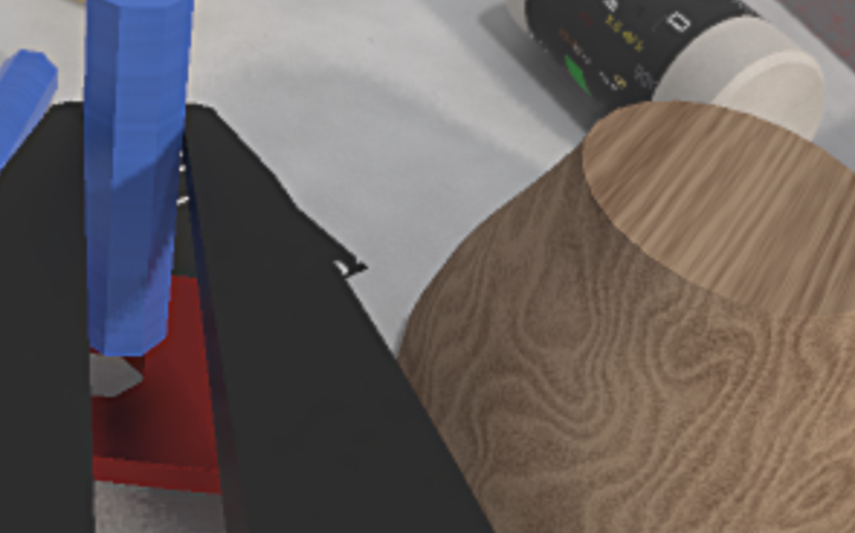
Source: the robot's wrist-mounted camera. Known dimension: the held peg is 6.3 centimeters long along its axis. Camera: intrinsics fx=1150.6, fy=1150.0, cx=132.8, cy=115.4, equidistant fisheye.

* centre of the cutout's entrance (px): (99, 362)
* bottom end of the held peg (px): (121, 325)
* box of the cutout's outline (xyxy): [53, 330, 145, 396]
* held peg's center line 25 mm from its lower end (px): (127, 205)
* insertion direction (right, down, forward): [-0.05, 0.84, 0.55]
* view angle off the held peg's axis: 47°
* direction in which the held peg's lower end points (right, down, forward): [-0.05, 0.84, 0.54]
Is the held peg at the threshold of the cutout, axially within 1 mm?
no
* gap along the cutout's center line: 9 mm
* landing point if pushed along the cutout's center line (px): (118, 364)
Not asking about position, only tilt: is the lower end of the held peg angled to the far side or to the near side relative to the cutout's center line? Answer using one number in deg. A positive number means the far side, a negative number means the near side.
0
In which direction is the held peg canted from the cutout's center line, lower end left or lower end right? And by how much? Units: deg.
0°
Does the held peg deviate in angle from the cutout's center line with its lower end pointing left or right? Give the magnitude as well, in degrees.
0°
